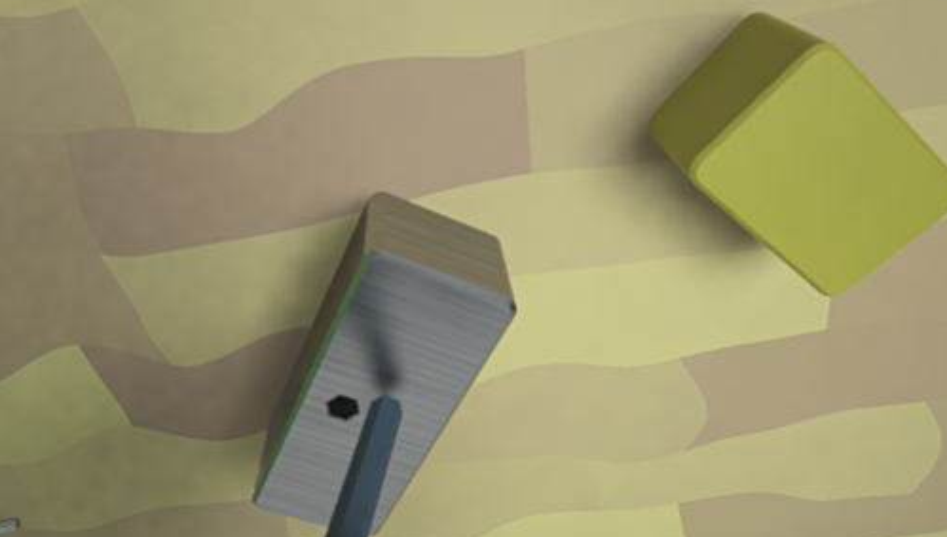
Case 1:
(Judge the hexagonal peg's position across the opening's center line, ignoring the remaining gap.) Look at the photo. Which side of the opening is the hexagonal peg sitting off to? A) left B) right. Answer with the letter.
B

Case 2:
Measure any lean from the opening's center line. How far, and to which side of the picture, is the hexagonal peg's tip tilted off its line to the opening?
11° to the right

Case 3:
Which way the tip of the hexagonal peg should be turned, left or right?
It should be turned to the left.

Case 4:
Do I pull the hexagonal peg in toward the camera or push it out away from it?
Push it out away from the camera, 5.0 mm.

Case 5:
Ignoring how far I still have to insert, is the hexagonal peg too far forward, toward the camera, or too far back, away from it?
It's too far forward.
